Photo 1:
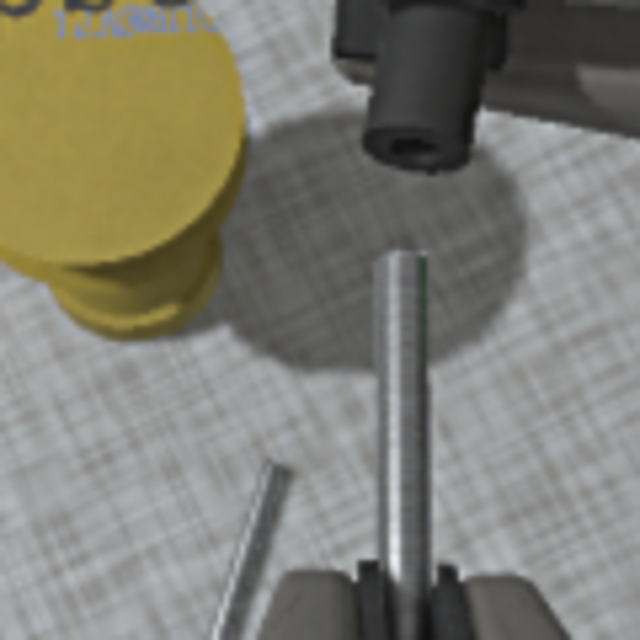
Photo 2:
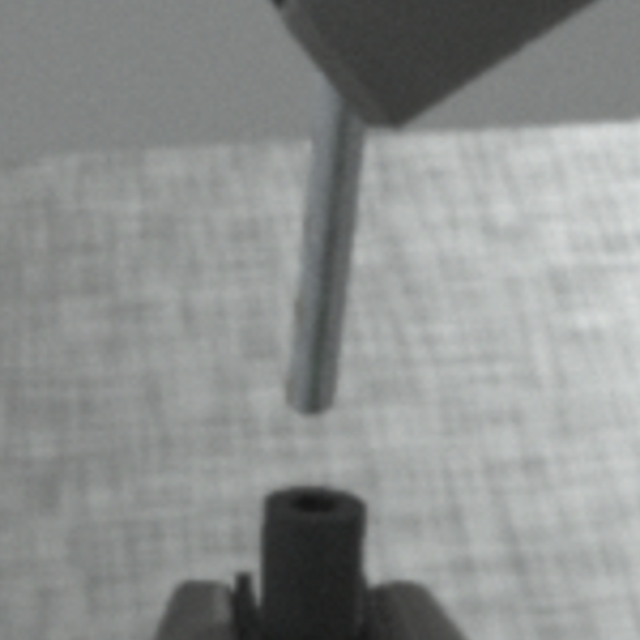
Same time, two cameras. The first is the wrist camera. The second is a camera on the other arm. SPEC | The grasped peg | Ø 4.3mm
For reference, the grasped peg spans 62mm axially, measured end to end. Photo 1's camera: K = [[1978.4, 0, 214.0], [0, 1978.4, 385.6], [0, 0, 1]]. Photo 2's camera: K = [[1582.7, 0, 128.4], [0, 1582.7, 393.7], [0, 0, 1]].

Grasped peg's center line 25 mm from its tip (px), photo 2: (340, 123)
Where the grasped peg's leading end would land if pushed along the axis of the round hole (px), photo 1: (421, 155)
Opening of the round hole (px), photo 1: (415, 150)
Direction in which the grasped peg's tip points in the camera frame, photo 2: [-0.05, 0.90, 0.44]
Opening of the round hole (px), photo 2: (314, 503)
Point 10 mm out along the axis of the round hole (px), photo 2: (318, 393)
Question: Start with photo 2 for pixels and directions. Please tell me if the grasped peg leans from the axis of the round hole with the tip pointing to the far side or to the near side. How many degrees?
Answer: Far side, 10°
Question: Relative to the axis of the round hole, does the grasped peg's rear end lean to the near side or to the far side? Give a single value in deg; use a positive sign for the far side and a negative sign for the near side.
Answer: -10
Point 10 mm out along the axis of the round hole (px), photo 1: (394, 262)
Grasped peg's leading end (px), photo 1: (403, 253)
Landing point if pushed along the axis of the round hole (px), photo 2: (305, 506)
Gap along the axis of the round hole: 9 mm
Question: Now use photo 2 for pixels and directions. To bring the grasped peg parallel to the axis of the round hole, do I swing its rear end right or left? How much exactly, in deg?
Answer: Left, 4°
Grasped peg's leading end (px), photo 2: (309, 409)
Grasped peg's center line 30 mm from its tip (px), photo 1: (404, 618)
